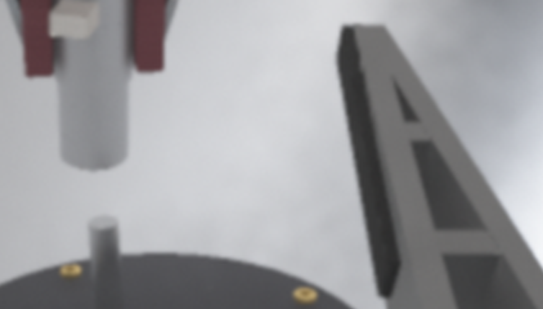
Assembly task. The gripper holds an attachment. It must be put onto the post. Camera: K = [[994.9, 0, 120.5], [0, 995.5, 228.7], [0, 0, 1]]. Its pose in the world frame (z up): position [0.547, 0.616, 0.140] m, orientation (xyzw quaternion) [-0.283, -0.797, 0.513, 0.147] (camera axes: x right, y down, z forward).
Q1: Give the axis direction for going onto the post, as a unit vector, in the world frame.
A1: [0.00, 0.00, -1.00]
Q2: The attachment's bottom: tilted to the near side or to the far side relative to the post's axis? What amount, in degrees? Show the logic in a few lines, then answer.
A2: Bottom at (94, 153)
30 mm back along its center line: (92, 28)
If it were straight, that would be at (84, 21)
The difference has a component of 5.5 px to the near side
At about 1.16 px/mm, that's 5.5 / 1.16 = 4.7 mm
Its top leans asin(4.7 / 30) = 9° that way, so its bottom points to the far side
Answer: Far side, 9°
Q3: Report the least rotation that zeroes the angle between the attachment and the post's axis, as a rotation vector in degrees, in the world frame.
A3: [9, -3, 0]
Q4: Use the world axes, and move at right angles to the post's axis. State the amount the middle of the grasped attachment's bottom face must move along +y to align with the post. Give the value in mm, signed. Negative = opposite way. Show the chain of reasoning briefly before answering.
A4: Move right ≈ 0.9 mm, along [-0.83, 0.56, 0.00]
Move to the far side ≈ 6.5 mm, along [-0.56, -0.83, 0.00]
y: 0.9 × 0.56 + 6.5 × -0.83 = -4.9 mm
Answer: -4.9
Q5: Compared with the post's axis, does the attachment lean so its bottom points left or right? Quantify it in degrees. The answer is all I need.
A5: Left, 3°
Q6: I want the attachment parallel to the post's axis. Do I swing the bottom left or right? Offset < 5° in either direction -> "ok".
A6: ok
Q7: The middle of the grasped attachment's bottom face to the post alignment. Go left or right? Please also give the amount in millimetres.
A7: Right, 0.9 mm
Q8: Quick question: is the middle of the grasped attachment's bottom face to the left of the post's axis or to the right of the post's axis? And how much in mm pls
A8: Left, 0.9 mm
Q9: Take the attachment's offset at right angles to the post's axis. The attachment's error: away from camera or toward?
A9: Toward the camera.
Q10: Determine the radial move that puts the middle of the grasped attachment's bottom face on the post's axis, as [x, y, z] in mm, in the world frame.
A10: [-4.4, -4.9, 0.0]
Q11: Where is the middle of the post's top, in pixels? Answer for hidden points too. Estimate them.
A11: (103, 221)
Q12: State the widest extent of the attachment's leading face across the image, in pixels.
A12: 70 px
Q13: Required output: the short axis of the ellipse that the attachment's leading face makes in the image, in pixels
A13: 35 px
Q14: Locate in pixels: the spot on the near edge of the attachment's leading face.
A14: (95, 171)
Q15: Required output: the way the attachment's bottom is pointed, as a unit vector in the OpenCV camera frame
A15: [0.00, 0.82, 0.57]
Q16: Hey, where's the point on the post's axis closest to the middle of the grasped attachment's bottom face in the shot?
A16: (97, 142)
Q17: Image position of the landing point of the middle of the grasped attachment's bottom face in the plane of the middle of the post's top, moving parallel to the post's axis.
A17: (100, 233)
